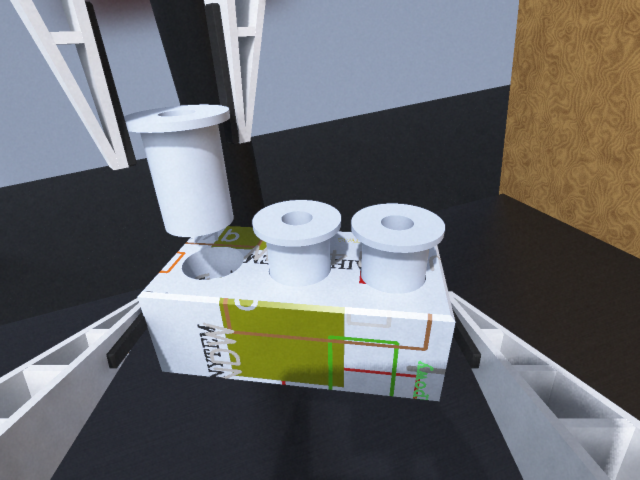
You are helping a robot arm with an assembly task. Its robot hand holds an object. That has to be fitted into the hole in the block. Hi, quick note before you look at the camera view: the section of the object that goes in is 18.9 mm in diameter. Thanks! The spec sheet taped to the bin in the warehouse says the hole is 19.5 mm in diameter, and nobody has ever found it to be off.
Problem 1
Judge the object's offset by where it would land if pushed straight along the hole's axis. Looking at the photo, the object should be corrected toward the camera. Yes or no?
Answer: No
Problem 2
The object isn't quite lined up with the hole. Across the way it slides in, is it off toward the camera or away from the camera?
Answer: toward
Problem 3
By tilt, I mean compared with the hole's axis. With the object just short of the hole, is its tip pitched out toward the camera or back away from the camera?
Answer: Out toward the camera
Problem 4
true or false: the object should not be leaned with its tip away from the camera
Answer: false
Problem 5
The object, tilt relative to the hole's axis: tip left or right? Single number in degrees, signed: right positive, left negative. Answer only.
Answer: 1
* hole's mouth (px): x=213, y=262
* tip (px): x=200, y=221
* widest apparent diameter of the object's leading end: 69 px
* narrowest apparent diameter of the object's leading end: 26 px
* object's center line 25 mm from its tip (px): x=181, y=133
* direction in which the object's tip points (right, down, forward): [0.04, 0.88, 0.47]
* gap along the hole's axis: 18 mm
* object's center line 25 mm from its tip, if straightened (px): x=182, y=133
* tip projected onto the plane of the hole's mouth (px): x=210, y=272
